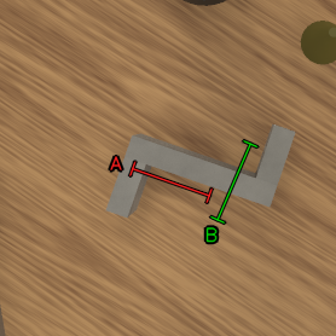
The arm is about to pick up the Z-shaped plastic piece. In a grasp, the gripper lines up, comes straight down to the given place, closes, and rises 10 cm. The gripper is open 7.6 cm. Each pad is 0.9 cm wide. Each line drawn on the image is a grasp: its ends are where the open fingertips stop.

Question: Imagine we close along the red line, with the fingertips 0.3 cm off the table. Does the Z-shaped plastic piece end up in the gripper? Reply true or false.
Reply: false
